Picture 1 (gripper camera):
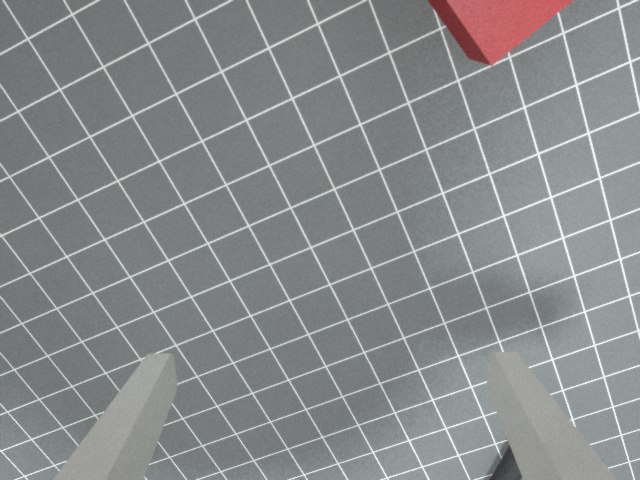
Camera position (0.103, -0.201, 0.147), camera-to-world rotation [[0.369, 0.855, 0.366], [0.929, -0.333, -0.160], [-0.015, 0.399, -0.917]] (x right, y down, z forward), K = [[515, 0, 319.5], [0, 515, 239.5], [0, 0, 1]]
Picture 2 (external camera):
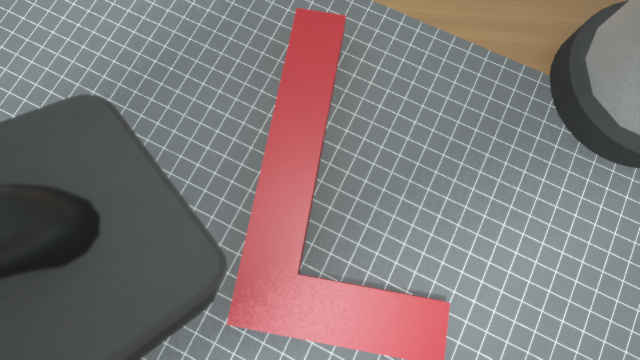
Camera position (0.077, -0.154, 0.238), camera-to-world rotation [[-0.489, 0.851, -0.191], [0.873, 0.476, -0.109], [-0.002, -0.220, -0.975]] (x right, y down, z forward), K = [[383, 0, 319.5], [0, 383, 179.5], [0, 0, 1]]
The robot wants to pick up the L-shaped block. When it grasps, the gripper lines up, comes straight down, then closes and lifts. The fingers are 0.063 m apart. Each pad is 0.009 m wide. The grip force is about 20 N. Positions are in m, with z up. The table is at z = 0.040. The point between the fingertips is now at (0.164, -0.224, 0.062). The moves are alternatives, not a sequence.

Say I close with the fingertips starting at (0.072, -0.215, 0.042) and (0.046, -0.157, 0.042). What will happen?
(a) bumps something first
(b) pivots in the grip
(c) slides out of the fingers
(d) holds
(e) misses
d

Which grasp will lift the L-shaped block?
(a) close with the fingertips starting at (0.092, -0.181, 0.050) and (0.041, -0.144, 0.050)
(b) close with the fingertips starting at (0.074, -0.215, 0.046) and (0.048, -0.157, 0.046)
(b)

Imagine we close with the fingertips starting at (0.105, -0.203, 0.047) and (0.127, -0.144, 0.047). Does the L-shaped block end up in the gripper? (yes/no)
no

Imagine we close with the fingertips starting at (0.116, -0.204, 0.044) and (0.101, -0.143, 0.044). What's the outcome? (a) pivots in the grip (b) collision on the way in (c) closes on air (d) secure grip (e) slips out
b

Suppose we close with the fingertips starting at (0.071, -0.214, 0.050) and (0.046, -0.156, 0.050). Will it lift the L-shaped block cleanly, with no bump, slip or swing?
Yes
